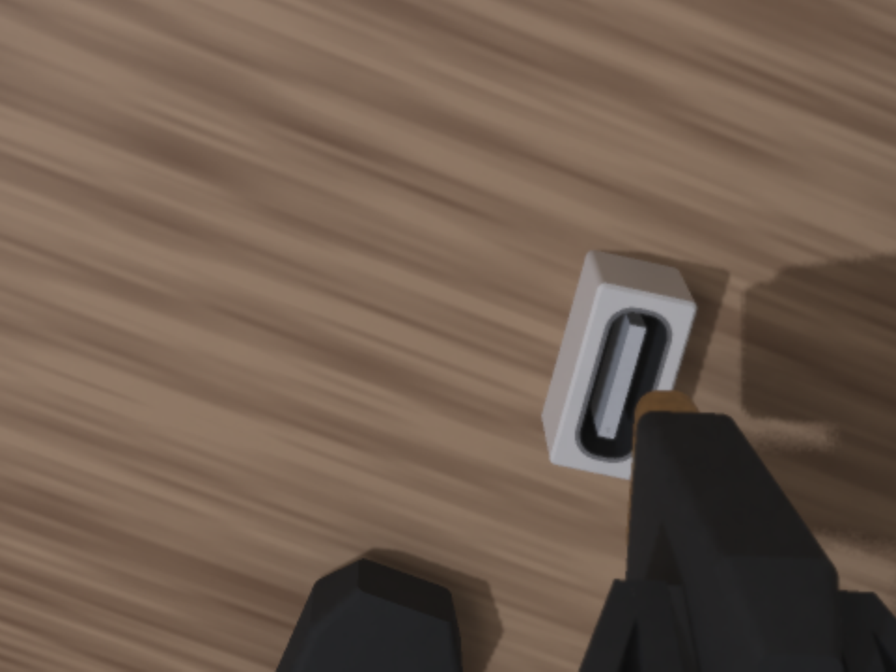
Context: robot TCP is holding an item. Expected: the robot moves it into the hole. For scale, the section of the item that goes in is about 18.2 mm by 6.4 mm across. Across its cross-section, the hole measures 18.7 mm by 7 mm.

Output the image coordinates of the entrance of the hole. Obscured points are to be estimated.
(623, 385)
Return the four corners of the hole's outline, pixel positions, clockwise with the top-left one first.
(615, 307), (673, 319), (630, 462), (574, 450)
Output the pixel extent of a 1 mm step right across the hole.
8.5
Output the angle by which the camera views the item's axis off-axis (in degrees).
29
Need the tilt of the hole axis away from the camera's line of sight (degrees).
31
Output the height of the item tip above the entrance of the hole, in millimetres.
18
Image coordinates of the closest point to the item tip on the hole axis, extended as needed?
(652, 476)
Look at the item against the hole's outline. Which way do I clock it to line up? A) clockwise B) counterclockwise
A
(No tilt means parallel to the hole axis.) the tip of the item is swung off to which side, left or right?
left
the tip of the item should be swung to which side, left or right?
right
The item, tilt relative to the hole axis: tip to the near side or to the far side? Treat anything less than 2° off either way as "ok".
far side
